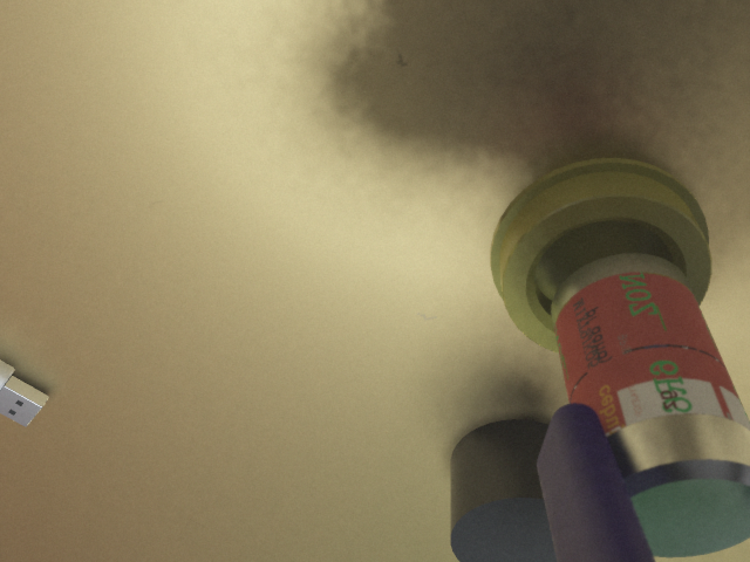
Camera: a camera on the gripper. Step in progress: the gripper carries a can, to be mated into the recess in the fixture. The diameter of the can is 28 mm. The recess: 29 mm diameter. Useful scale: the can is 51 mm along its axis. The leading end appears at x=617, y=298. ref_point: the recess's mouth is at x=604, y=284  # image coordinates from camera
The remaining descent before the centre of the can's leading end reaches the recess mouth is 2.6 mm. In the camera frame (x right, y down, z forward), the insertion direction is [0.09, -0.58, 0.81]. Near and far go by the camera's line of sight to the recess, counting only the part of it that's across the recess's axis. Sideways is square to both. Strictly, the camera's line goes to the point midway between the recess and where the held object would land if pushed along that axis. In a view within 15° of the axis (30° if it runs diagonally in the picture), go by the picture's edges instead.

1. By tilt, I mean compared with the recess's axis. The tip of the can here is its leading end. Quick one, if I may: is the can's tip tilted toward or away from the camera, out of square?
Toward
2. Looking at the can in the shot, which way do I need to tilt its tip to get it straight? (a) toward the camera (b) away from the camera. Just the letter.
b
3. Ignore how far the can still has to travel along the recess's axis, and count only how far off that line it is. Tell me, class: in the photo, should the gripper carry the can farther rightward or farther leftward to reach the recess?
It should carry it farther leftward.
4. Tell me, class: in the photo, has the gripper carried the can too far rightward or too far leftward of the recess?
It has carried it too far rightward.
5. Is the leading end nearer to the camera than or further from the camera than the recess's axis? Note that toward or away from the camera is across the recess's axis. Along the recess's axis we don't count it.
further
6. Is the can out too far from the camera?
Yes
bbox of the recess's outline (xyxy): [535, 226, 676, 335]
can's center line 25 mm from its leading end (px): x=646, y=391
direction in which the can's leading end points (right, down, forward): [0.04, -0.67, 0.74]
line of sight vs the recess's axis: 37°
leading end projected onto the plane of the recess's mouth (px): x=614, y=290
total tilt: 7°
